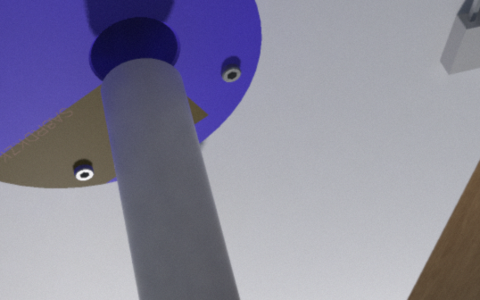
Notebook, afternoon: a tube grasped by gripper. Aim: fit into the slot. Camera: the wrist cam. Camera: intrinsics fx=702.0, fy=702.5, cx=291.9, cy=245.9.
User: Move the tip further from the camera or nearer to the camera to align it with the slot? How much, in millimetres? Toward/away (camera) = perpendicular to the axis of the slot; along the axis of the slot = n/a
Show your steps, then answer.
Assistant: Tip at (142, 86), slot at (135, 54)
Gap along the axis ≈ 7.9 mm
Pushed straight in, it lands at (134, 63)
Its miss has a component of 8.6 px further from the camera
Scale that way ≈ 2.98 px/mm
Offset = 8.6 / 2.98 = 2.9 mm
Answer: 2.9 mm nearer
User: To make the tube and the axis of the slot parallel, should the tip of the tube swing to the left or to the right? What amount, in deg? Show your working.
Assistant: Tip at (142, 86)
50 mm back along its center line: (180, 258)
If it were straight, that would be at (201, 253)
The difference has a component of 21.3 px to the left
At about 4.74 px/mm, that's 21.3 / 4.74 = 4.5 mm
Its tail end leans asin(4.5 / 50) = 5° that way, so its tip points to the right
Answer: 5° left
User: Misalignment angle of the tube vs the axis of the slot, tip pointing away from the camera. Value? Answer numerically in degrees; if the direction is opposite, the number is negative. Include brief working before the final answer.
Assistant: If it were straight, the tube would be seen about 47° from end-on
It's seen about 46° from end-on
Its tail end leans 47 - 46 = 1° nearer to the camera, so its tip points further from the camera
Answer: +1
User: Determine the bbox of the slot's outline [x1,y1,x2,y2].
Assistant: [91, 19, 178, 86]
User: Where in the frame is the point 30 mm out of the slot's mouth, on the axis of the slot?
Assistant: (168, 145)
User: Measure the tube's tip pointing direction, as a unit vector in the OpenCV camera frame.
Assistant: [-0.27, -0.84, 0.48]
